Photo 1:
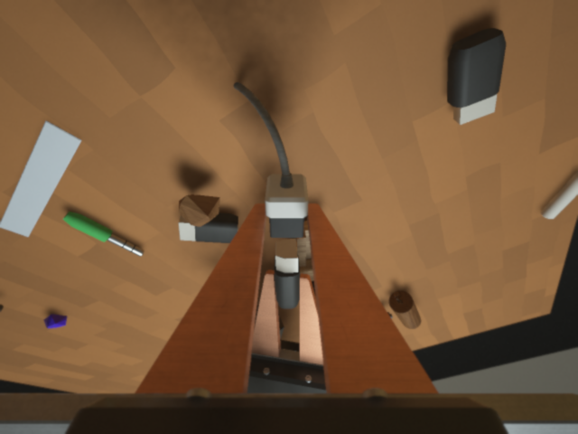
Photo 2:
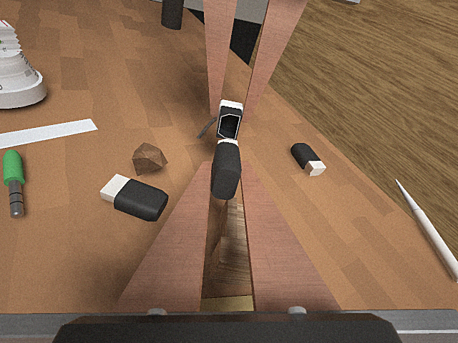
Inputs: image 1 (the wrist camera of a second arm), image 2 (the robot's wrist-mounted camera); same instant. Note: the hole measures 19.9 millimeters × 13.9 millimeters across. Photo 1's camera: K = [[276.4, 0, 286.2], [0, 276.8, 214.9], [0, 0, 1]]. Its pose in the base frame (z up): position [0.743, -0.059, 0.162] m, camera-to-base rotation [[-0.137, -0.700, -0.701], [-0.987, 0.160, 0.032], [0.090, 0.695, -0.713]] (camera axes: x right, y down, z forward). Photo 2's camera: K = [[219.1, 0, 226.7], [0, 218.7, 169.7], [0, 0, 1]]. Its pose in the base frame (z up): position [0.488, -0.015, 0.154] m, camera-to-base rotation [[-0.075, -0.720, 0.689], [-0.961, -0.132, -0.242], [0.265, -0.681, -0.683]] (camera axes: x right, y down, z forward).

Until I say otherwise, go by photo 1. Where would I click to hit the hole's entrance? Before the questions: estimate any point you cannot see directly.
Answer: [286, 223]
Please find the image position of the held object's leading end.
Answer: [286, 248]
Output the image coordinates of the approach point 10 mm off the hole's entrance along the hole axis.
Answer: [286, 237]
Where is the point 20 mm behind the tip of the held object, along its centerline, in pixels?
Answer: [287, 272]
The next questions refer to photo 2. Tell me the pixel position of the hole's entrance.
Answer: [228, 126]
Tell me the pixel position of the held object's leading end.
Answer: [225, 150]
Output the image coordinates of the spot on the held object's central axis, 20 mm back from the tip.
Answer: [225, 164]
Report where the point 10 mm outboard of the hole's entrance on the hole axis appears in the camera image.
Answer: [228, 132]
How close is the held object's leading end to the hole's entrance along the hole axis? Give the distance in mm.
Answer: 25.0 mm
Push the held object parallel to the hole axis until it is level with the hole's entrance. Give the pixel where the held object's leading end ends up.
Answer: [226, 135]
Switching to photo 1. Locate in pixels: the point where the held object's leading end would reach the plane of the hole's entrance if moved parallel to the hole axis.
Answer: [286, 215]
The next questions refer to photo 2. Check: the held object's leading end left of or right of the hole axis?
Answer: Left
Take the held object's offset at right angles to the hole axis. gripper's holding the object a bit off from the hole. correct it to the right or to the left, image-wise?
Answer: to the right
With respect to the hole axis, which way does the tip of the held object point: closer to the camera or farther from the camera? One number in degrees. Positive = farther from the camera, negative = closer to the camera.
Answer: 4
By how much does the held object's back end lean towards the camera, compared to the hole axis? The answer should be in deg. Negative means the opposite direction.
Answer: 4
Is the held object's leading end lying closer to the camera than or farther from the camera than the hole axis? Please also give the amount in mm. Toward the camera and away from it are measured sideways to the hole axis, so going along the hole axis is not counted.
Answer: 7.6 mm farther
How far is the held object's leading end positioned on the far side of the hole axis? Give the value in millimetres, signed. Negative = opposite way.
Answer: 7.6
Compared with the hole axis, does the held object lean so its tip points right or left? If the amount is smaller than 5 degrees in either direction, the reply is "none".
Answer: none
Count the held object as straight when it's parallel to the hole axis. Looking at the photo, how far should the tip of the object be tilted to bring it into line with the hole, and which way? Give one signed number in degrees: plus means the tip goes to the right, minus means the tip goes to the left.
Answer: 2°
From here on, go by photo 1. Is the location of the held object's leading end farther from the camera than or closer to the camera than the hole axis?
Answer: Farther
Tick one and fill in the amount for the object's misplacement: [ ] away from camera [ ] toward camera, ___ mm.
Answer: Away from camera, 7.6 mm
